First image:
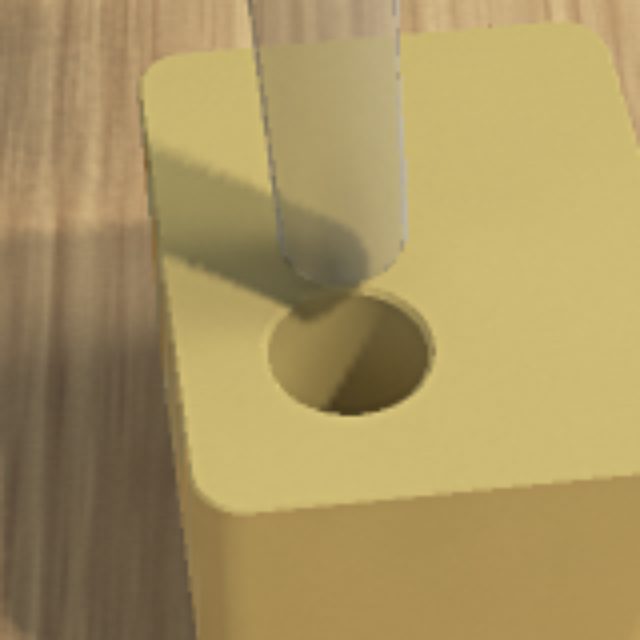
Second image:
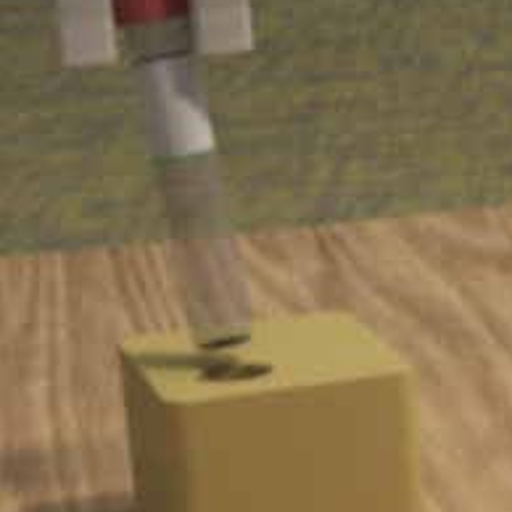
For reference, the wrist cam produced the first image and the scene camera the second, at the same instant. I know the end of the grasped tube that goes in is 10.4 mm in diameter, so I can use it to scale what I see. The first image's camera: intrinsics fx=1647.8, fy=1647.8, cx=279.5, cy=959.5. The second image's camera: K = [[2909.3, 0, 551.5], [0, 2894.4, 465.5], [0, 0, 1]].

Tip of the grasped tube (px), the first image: [344, 244]
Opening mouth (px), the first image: [348, 348]
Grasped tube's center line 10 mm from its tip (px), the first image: [334, 134]
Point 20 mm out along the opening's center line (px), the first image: [359, 131]
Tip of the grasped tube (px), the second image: [225, 342]
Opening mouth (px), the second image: [232, 372]
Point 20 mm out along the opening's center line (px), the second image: [220, 255]
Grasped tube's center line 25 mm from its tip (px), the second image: [193, 199]
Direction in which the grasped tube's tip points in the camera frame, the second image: [0.18, 0.95, 0.25]
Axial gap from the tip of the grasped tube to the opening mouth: 0.33 cm
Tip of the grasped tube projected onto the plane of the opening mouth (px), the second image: [227, 361]
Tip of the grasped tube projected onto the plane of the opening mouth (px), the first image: [342, 277]

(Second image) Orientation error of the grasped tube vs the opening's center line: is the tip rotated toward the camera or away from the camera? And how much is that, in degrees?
Toward, 2°

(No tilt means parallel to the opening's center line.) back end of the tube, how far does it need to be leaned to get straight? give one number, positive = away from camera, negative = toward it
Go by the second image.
-2°

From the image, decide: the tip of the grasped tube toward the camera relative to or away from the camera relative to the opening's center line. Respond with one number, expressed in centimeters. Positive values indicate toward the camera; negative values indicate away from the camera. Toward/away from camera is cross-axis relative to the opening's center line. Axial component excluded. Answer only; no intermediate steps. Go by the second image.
-0.77

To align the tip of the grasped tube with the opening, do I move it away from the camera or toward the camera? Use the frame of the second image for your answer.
Toward
